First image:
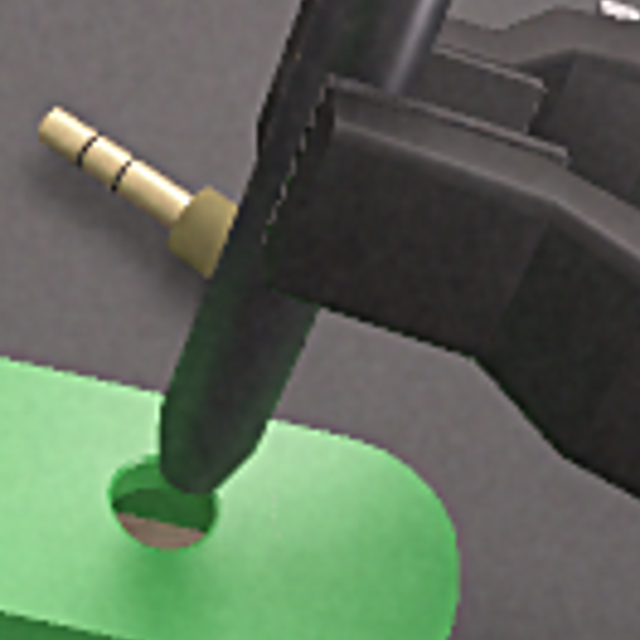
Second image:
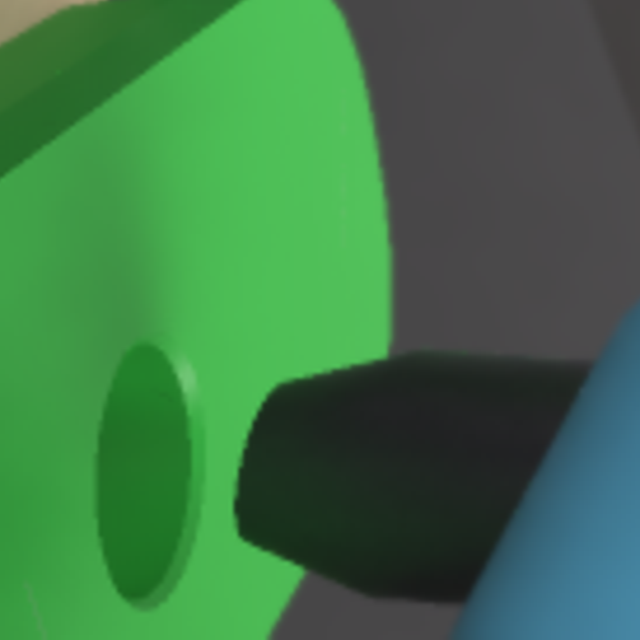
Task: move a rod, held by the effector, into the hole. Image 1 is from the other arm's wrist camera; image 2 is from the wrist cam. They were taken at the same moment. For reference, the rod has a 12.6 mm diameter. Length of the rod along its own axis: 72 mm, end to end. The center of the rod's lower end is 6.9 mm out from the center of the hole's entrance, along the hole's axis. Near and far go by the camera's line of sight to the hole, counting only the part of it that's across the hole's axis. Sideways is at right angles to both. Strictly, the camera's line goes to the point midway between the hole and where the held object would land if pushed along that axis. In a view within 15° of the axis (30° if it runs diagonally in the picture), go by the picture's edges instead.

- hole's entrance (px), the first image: (164, 501)
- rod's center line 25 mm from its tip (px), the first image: (259, 308)
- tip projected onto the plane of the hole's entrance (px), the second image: (141, 484)
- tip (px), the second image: (267, 461)
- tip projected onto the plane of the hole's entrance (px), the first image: (178, 504)
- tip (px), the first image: (189, 471)
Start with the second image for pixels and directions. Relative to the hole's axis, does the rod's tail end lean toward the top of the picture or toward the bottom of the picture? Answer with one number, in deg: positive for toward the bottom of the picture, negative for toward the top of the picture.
13
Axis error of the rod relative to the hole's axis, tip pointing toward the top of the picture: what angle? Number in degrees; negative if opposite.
13
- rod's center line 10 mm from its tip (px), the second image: (445, 473)
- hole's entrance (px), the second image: (153, 466)
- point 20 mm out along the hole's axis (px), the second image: (511, 401)
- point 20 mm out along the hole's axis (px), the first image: (198, 400)
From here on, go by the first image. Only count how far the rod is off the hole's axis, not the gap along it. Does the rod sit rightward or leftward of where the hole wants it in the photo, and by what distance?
Rightward, 1.7 mm
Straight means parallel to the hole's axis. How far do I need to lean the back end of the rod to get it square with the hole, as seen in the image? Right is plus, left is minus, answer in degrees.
-4°
